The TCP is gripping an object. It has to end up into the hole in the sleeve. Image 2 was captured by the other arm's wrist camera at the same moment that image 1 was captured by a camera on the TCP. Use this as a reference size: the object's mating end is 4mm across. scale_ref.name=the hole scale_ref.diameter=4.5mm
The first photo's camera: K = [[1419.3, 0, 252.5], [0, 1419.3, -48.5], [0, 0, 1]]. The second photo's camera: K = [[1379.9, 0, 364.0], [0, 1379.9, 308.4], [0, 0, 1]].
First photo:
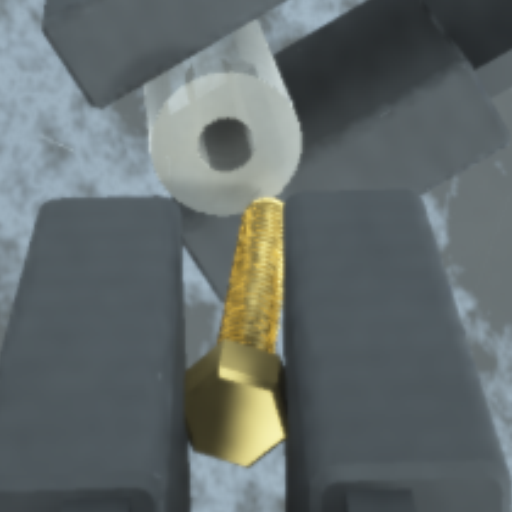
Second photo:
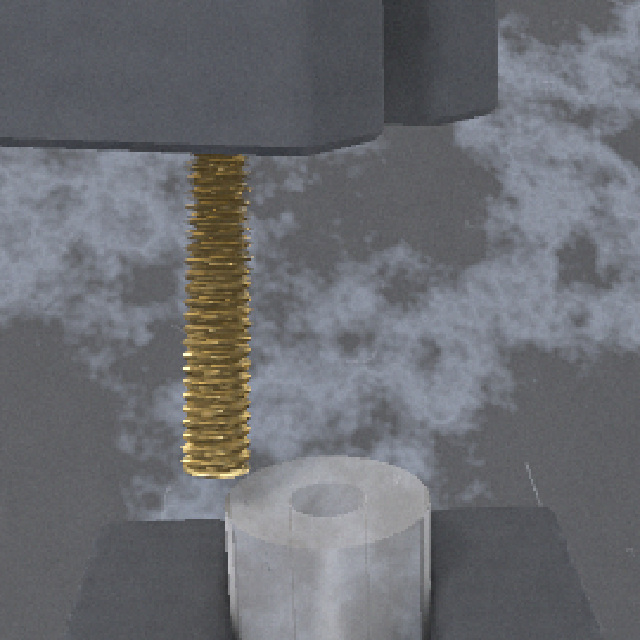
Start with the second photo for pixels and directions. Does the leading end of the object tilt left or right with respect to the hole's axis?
Left

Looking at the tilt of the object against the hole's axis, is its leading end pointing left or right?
Left

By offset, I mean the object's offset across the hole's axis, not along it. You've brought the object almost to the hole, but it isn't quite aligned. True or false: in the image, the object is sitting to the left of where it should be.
True

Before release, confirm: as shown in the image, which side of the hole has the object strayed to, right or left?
Left

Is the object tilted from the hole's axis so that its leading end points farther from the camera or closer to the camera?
Closer

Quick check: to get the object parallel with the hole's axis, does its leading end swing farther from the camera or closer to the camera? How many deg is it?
Farther, 11 deg
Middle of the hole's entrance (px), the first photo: (226, 144)
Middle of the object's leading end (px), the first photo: (267, 219)
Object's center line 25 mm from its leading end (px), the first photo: (235, 409)
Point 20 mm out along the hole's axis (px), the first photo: (254, 256)
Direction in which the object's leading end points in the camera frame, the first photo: [0.09, -0.28, 0.96]
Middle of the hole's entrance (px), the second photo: (327, 499)
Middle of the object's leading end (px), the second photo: (215, 470)
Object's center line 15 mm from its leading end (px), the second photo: (218, 207)
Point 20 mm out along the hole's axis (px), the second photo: (317, 156)
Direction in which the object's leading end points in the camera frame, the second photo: [-0.02, 0.99, 0.12]
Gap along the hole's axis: 1.9 mm
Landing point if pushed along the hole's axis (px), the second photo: (217, 501)
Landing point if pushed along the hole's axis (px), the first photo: (264, 209)

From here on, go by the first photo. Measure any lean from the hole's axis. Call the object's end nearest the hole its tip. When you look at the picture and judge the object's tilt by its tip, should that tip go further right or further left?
The tip should go further left.
